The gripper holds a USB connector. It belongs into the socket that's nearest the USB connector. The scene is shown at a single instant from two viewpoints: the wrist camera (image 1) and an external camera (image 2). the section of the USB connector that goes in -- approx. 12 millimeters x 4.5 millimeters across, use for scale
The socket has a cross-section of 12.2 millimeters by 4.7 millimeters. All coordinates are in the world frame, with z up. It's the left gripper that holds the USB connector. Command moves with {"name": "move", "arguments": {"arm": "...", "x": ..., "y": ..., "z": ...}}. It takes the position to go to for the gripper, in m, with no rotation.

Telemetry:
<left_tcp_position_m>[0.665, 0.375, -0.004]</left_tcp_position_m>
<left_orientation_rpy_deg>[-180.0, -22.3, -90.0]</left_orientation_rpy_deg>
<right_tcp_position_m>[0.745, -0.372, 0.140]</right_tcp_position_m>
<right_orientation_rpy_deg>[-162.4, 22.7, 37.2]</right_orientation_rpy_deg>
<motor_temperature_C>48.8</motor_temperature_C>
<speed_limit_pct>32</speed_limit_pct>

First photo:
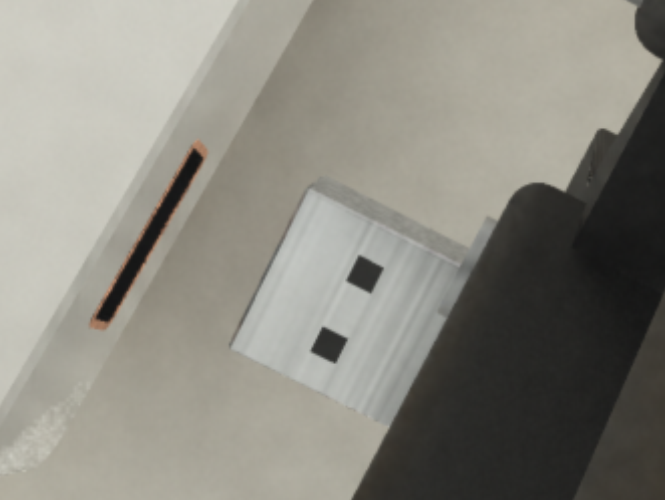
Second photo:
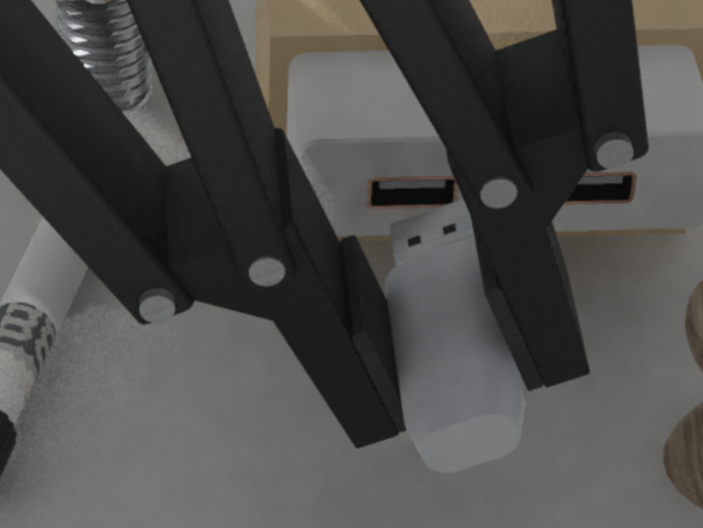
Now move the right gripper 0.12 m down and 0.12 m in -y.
{"name": "move", "arguments": {"arm": "right", "x": 0.745, "y": -0.492, "z": 0.020}}
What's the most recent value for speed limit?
32%
